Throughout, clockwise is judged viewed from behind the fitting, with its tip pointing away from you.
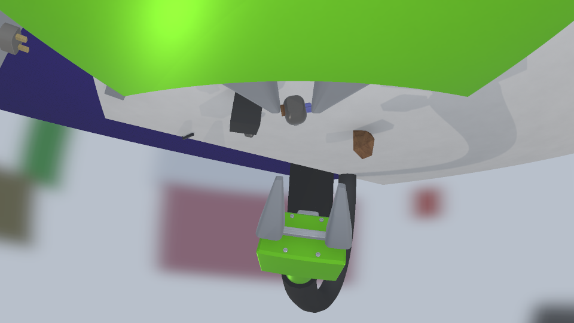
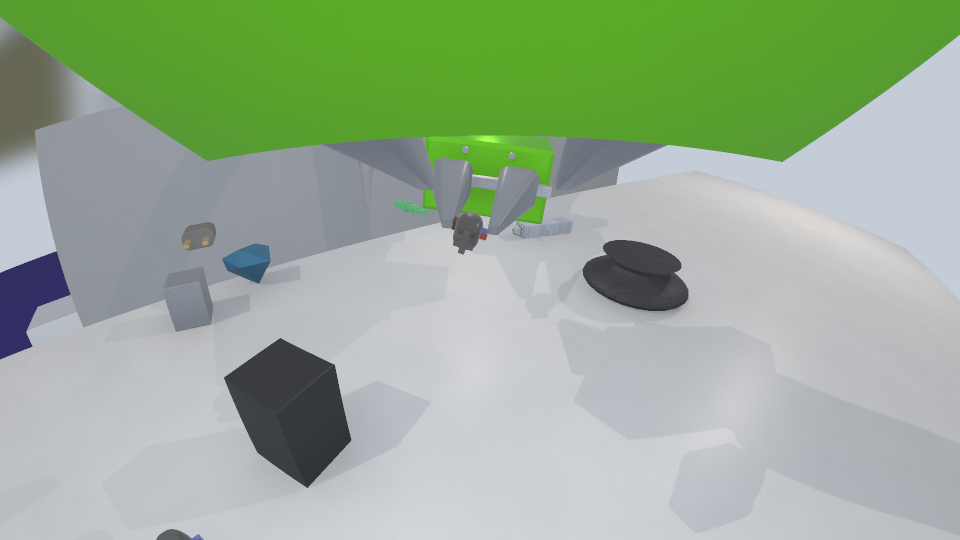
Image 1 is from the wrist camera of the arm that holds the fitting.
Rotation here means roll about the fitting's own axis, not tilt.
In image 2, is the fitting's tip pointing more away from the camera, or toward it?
Toward
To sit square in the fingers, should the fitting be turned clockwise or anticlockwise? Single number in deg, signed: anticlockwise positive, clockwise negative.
-10
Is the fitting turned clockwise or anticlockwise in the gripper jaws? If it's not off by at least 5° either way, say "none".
Anticlockwise
